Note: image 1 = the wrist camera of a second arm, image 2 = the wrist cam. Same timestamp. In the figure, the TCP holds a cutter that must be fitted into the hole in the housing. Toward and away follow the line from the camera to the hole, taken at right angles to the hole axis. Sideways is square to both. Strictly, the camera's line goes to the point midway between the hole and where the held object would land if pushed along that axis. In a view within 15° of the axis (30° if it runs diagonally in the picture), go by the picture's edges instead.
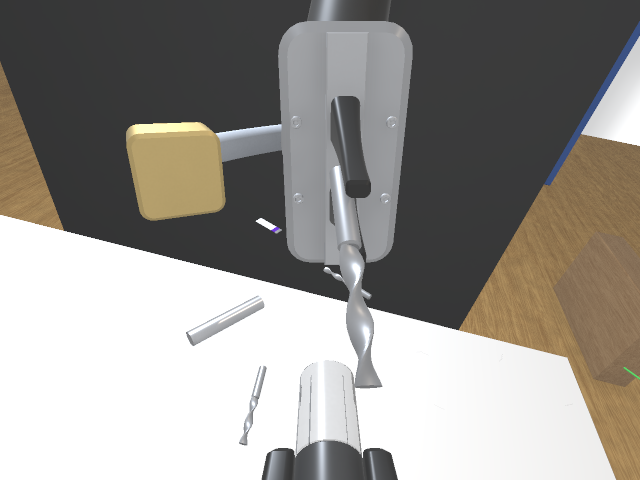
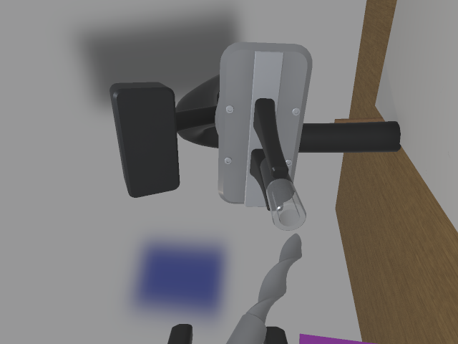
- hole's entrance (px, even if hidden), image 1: (326, 378)
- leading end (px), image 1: (368, 386)
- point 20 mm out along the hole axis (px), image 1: (325, 318)
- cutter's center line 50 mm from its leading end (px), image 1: (344, 211)
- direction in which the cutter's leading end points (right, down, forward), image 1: [0.07, 0.83, -0.56]
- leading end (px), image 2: (297, 241)
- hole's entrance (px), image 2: (289, 217)
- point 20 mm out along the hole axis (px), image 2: (304, 262)
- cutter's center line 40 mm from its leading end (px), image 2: (248, 335)
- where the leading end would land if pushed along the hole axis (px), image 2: (296, 239)
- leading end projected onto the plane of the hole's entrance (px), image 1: (369, 390)
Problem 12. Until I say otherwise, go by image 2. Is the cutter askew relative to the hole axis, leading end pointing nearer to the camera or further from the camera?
further
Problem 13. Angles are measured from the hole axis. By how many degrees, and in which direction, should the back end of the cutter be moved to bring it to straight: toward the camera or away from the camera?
16°, away from the camera
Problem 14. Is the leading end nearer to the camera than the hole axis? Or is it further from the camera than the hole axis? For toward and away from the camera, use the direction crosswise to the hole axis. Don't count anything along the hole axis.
further
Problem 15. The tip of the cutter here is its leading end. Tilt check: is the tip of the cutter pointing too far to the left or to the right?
right
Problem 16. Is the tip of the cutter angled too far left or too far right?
Too far right
